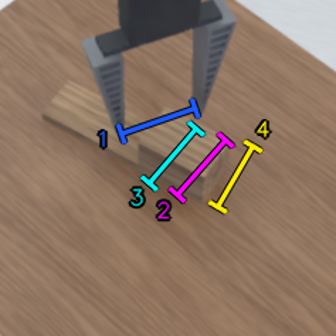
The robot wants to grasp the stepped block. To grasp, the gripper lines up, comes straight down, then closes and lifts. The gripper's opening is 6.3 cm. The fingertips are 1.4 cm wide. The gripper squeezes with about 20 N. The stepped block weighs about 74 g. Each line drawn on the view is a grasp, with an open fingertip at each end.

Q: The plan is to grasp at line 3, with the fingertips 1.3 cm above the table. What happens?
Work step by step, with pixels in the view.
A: Open fingertips: (149, 183) and (196, 128)
Way in: clear.
The fingers overlap it by 2.6 cm from their tips.
Width at the pads: 3.9 cm
Once gripped, the pads press on it head-on.
Weight: about 74 g
Center of mass: (160, 146), 1.2 cm horizontally from the middle of where it's gripped
The pads can hold that.
Answer: It's held firmly, and lifts cleanly.
